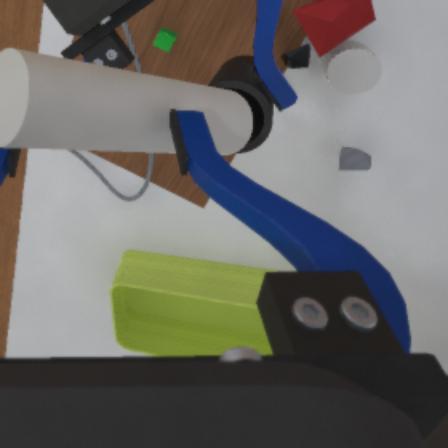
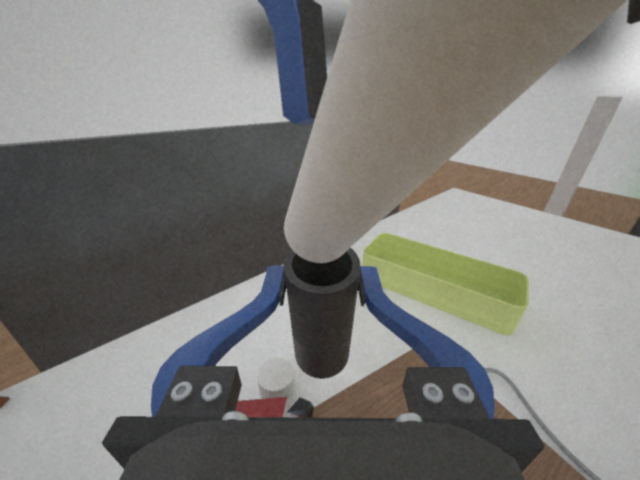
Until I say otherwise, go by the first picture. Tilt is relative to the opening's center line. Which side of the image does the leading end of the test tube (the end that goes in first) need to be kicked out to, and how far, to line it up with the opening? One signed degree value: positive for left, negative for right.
32°
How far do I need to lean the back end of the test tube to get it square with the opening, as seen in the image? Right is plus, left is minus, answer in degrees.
32°
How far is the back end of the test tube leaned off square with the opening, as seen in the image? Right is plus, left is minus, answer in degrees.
-32°
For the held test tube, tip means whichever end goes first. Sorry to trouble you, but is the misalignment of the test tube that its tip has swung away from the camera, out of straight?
Yes
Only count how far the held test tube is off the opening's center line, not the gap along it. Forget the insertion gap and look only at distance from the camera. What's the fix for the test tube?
Move it away from the camera.
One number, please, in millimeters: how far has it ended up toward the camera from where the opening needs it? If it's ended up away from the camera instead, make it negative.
+3 mm
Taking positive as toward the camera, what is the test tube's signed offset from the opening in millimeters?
+3 mm
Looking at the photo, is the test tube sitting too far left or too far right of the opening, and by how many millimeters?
Too far left, 2 mm
